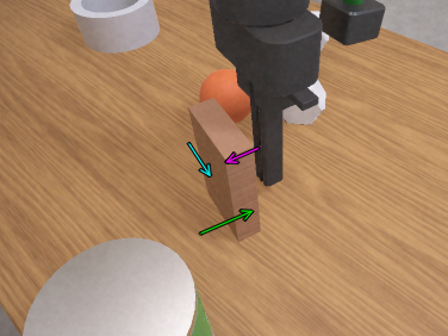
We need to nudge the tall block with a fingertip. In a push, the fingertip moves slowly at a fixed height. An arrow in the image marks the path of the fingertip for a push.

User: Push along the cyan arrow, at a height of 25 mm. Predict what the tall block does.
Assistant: It slides along with almost no turn.
